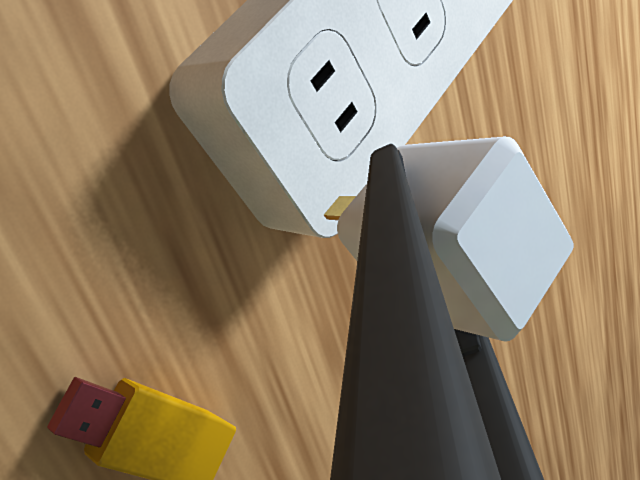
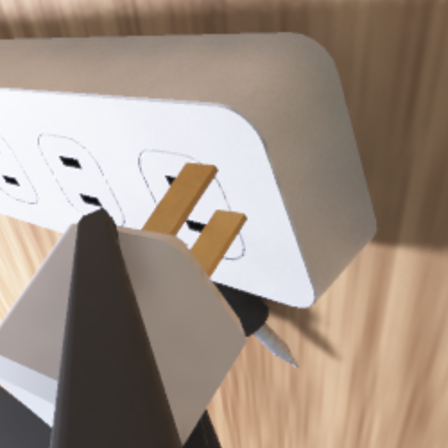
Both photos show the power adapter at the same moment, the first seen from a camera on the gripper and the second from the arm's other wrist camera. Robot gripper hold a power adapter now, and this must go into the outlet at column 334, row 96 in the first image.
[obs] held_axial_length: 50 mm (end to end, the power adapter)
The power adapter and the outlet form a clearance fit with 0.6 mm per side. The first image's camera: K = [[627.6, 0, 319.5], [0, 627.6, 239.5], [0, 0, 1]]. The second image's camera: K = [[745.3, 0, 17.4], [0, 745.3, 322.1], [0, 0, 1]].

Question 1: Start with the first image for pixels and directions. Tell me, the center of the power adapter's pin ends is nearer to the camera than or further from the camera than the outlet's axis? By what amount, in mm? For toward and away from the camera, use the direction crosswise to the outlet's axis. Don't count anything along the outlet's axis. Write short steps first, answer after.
The first image: tip at [347, 226], outlet at [334, 96]
The second image: tip at [218, 189], outlet at [190, 206]
Let g be the gap along the axis, d the offset away from the first image's camera, and s the offset downward in the first image
s ≈ 30.9 mm
In the first image it looks 1.8 mm out along the axis: 0.71 g + 0.7 d - 0.1 s = 1.8
In the second image it looks 1.4 mm across the axis (right is positive): -0.99 d - 0.1 s = 1.4
Solving: g = 11.4 mm, d = -4.5 mm
So: Nearer, 4.5 mm
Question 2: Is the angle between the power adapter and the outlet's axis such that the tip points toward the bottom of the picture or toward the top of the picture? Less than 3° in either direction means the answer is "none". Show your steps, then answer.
Tip at [347, 226]
30 mm back along its center line: [438, 234]
If it were straight, that would be at [454, 243]
The difference has a component of 9.9 px toward the top of the picture
At about 4.99 px/mm, that's 9.9 / 4.99 = 2.0 mm
Its rear end leans asin(2.0 / 30) = 4° that way, so its tip points toward the bottom of the picture
So: Down
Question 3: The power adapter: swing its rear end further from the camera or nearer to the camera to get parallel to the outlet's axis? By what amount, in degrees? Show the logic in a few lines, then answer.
Tip at [347, 226]
30 mm back along its center line: [438, 234]
If it were straight, that would be at [454, 243]
The difference has a component of 15.1 px nearer to the camera
At about 2.94 px/mm, that's 15.1 / 2.94 = 5.1 mm
Its rear end leans asin(5.1 / 30) = 10° that way, so its tip points further from the camera
So: Further, 10°
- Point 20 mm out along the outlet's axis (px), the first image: [397, 94]
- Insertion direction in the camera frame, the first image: [-0.69, -0.13, 0.71]
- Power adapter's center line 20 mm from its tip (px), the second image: [159, 280]
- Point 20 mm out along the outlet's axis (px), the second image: [131, 266]
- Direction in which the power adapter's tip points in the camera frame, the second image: [0.56, -0.81, 0.20]
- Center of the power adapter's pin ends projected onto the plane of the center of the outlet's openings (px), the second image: [257, 148]
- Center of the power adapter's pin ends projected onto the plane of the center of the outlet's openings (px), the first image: [314, 221]
